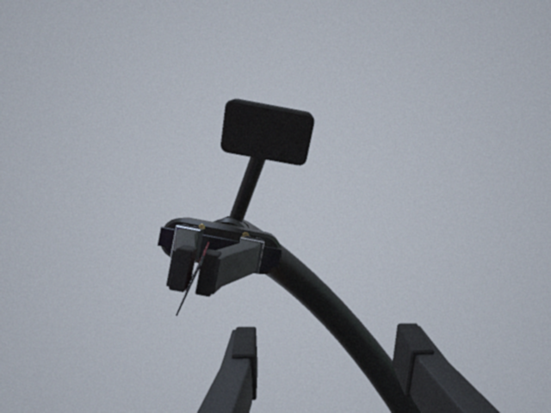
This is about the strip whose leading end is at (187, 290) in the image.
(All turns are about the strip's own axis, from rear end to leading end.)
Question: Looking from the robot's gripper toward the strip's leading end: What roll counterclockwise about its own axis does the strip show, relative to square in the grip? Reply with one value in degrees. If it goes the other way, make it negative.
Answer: +15
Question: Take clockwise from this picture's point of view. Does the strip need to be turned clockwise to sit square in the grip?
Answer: No
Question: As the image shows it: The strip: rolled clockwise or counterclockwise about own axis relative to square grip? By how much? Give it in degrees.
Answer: Clockwise, 15°
